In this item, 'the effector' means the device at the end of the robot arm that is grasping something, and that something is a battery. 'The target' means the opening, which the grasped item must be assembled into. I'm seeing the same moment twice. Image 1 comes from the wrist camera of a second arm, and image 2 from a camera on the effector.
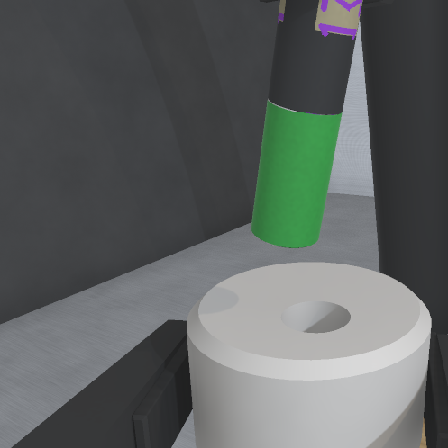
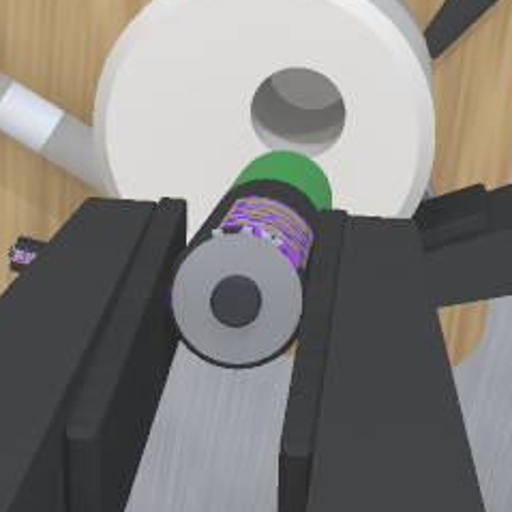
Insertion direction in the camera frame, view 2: [0.05, -0.21, 0.98]
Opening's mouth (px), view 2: (297, 113)
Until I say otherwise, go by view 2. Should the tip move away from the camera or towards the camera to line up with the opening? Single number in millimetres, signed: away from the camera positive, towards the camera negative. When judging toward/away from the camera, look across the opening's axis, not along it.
-5.7
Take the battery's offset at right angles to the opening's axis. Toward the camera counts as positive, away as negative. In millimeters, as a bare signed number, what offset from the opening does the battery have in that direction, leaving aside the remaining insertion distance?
-5.7
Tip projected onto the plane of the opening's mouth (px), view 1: (285, 307)
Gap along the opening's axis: 12.6 mm
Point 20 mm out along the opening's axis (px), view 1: (317, 193)
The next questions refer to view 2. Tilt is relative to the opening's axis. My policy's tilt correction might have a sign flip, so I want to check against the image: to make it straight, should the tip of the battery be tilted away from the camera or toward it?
The tip should be tilted toward the camera.
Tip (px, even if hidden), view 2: (283, 199)
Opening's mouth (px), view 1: (315, 316)
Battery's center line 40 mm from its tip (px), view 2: (243, 286)
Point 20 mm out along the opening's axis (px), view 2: (281, 170)
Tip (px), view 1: (285, 234)
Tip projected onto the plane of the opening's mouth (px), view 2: (293, 161)
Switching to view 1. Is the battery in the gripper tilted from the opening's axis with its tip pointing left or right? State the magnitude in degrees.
Left, 9°
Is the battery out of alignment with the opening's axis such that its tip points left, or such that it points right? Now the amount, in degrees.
Left, 9°
